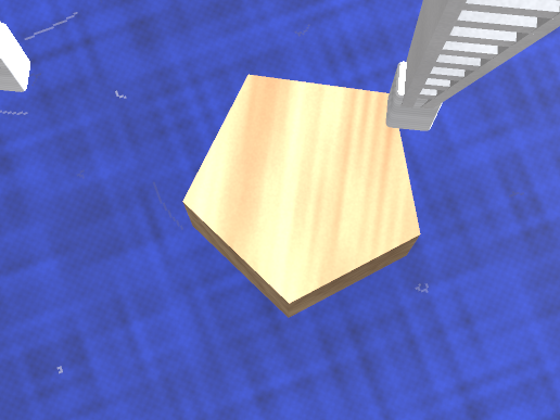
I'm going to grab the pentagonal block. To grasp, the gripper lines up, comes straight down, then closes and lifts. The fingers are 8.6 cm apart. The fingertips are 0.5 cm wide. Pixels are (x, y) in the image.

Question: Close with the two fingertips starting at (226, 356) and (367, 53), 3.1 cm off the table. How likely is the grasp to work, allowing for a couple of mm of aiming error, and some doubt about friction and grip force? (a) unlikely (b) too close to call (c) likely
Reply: b
